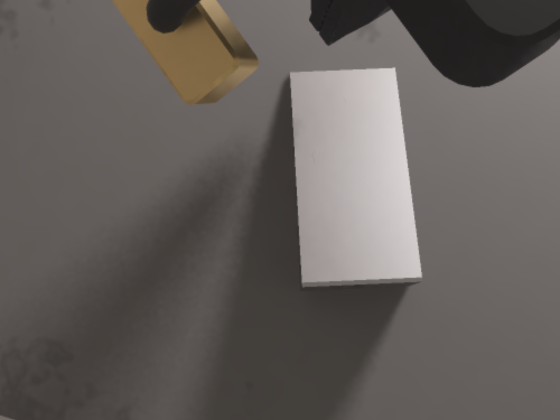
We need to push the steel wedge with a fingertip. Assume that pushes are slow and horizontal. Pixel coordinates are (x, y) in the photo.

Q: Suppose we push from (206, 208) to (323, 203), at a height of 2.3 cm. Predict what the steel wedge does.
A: It slides along with almost no turn.

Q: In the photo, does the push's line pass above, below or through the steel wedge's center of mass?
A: Through it

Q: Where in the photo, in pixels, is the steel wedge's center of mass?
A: (352, 206)

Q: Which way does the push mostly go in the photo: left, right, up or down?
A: right
